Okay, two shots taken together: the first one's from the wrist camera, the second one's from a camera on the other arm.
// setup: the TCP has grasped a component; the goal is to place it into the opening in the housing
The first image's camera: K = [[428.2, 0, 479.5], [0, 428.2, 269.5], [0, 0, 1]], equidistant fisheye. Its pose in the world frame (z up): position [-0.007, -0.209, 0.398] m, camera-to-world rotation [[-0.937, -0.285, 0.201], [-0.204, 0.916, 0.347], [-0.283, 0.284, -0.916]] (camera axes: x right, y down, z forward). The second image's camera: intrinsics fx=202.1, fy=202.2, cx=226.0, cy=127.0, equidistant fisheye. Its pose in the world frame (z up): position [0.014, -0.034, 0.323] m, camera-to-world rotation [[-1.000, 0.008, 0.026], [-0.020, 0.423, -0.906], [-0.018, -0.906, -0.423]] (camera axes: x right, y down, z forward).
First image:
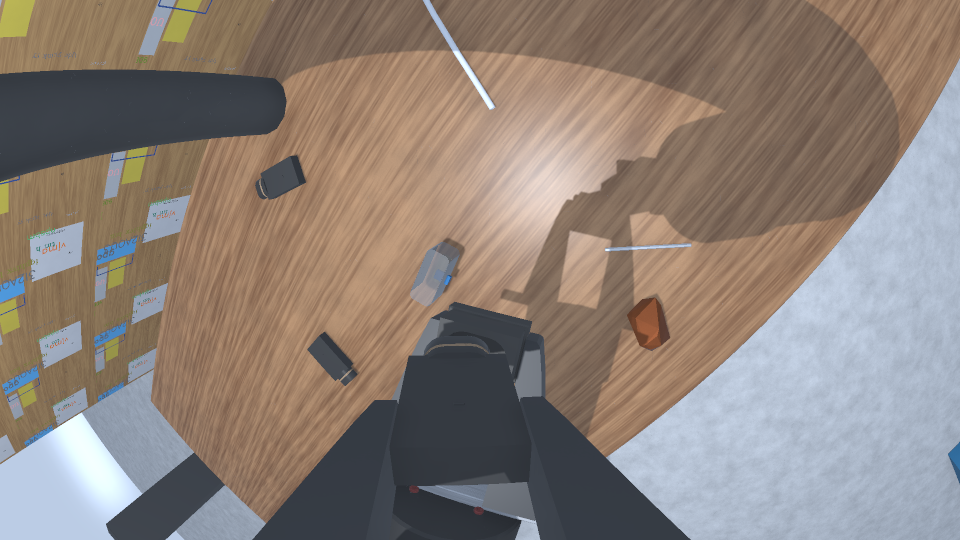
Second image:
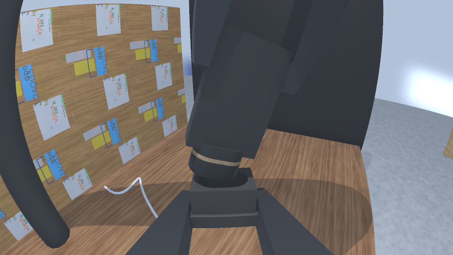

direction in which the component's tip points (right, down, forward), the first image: [-0.06, -0.23, 0.97]
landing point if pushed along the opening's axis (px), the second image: (212, 178)
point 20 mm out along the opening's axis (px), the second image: (221, 143)
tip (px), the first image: (456, 355)
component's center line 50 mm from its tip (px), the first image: (459, 425)
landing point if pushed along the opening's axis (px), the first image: (460, 351)
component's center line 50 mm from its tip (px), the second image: (242, 77)
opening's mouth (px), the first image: (473, 356)
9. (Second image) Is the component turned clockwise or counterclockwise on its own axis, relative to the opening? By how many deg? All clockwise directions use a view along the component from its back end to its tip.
counterclockwise, 11°
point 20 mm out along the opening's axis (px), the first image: (459, 373)
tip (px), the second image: (211, 170)
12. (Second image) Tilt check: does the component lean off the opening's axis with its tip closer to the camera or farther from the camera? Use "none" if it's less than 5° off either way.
none
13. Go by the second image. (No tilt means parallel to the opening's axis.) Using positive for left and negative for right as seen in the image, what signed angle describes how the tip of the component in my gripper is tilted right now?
18°
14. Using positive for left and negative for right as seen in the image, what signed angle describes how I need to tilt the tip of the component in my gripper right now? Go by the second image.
-18°
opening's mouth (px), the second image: (222, 178)
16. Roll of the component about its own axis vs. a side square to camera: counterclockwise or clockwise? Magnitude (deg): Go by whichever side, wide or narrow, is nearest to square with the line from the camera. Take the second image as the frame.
counterclockwise, 18°
